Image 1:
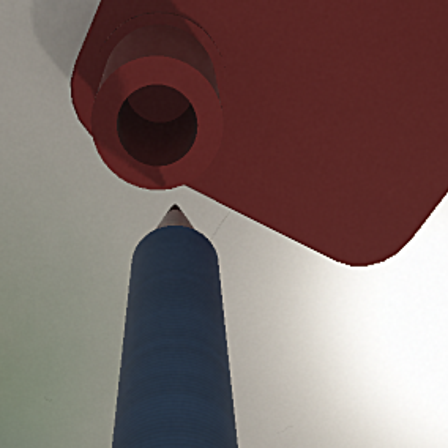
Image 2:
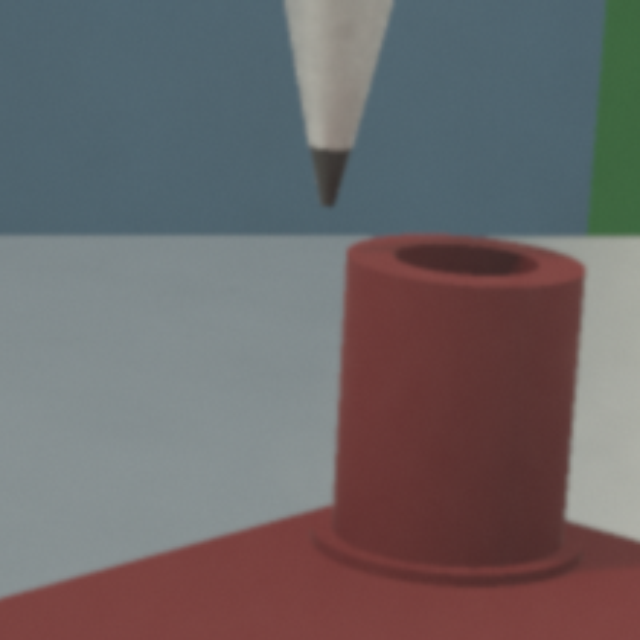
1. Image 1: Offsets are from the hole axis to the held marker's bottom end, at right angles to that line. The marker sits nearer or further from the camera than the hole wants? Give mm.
Further, 12.8 mm.
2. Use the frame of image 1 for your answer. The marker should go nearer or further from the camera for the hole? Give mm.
Nearer, 12.8 mm.
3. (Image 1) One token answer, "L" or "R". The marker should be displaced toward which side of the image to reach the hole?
L
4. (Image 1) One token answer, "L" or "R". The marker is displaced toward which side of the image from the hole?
R
